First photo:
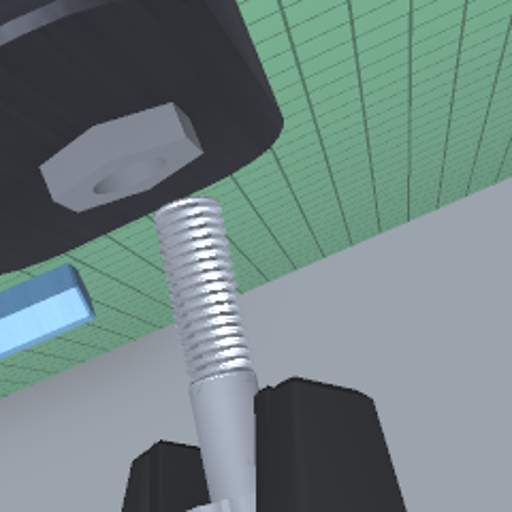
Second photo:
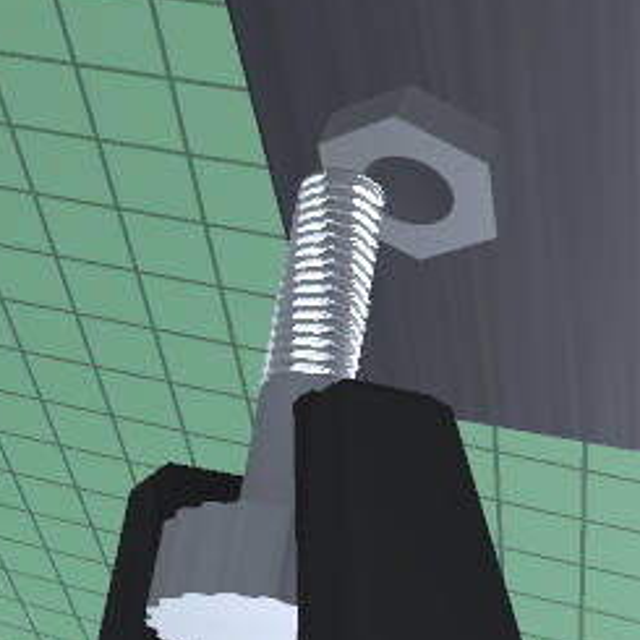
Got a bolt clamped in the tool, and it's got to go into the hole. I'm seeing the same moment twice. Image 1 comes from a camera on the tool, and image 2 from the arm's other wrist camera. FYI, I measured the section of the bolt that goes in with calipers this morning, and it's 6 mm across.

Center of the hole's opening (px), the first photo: (129,176)
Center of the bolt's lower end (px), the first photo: (186,209)
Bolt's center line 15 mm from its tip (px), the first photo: (221,378)
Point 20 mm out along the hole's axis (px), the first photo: (219,399)
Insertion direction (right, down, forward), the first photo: [-0.37, -0.93, 0.01]
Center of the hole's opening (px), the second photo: (407,191)
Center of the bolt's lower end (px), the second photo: (342,192)
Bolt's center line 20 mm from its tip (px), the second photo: (293,461)
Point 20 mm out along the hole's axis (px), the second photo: (309,420)
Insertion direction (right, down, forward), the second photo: [0.37, -0.82, 0.44]
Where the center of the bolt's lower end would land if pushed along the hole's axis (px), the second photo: (360,152)
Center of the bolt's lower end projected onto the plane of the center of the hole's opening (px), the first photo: (169,168)
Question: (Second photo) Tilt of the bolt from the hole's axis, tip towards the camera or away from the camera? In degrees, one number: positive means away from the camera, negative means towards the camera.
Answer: -5
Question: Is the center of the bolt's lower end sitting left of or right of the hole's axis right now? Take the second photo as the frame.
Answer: Left
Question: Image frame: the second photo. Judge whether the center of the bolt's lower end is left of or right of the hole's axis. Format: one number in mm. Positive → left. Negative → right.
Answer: 4
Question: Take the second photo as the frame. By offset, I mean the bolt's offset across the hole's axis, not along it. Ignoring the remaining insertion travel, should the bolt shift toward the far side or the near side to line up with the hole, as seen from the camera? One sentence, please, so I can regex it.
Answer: It should shift toward the far side.
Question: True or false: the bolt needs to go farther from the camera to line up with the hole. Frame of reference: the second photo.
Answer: True
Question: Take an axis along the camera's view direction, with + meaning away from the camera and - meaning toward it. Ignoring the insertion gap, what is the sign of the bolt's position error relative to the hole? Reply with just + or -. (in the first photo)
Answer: +
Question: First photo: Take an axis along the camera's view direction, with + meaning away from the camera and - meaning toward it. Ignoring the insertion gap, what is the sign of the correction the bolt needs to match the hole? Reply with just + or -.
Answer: -
